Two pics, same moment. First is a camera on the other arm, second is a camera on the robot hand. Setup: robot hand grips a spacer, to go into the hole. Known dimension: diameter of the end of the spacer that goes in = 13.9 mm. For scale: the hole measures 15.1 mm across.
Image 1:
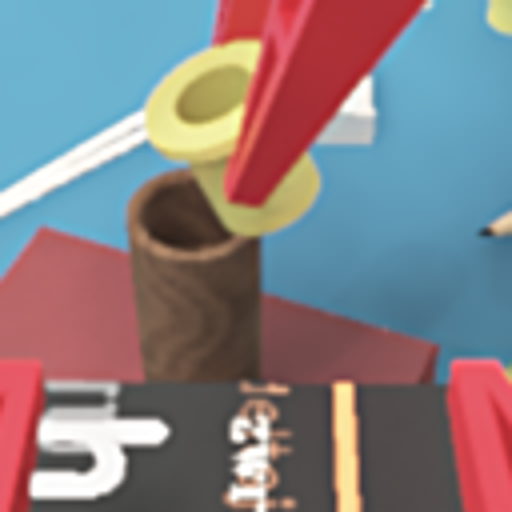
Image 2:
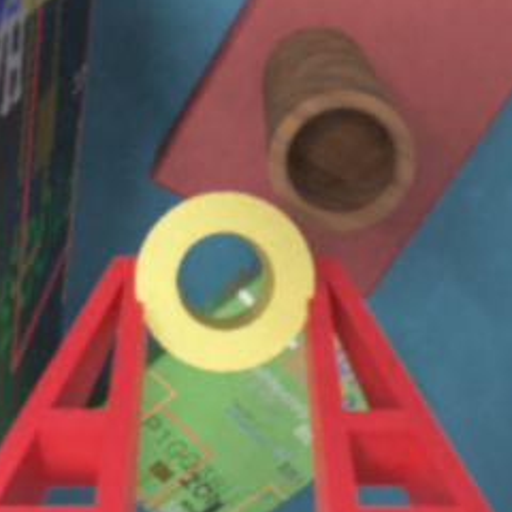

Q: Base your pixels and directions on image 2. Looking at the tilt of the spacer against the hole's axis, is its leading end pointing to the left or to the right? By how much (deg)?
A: left, 5°
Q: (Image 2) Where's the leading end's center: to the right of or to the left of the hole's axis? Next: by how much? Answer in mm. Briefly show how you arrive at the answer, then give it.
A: Leading end at x=220, y=274, hole at x=341, y=163
Gap along the axis ≈ 17.0 mm
Pushed straight in, it lands at x=223, y=225
Its miss has a component of 124.2 px to the left
Scale that way ≈ 7.26 px/mm
Offset = 124.2 / 7.26 = 17.1 mm
=> left, 17.1 mm
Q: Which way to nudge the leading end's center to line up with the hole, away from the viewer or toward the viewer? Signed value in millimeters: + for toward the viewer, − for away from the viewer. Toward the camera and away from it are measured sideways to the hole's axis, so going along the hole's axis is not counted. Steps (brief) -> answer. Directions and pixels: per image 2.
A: Image 2: leading end at x=220, y=274, hole at x=341, y=163
Image 1: leading end at x=269, y=195, hole at x=193, y=212
Let g be the gap along the axis, d the offset away from image 2's camera, and s the offset to the right in image 2
s ≈ -17.1 mm
In image 2 it looks 8.8 mm out along the axis: 0.32 g + 0.93 d + 0.19 s = 8.8
In image 1 it looks 1.6 mm out along the axis: 0.73 g + 0.12 d + 0.68 s = 1.6
Solving: g = 16.9 mm, d = 7.1 mm
=> 7.1
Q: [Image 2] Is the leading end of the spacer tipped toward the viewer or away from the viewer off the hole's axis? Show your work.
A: Leading end at x=220, y=274
10 mm back along its center line: x=222, y=278
If it were straight, that would be at x=218, y=310
The difference has a component of 29.2 px toward the viewer
At about 8.0 px/mm, that's 29.2 / 8.0 = 3.6 mm
Its tail end leans asin(3.6 / 10) = 21° that way, so its leading end points away from the viewer
=> away
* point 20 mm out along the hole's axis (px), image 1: x=186, y=105
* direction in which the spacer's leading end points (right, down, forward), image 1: [0.39, 0.62, 0.68]
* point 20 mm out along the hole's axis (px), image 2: x=357, y=215
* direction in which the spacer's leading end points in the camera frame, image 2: [-0.03, 0.02, 1.00]
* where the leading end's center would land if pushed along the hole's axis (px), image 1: x=269, y=285
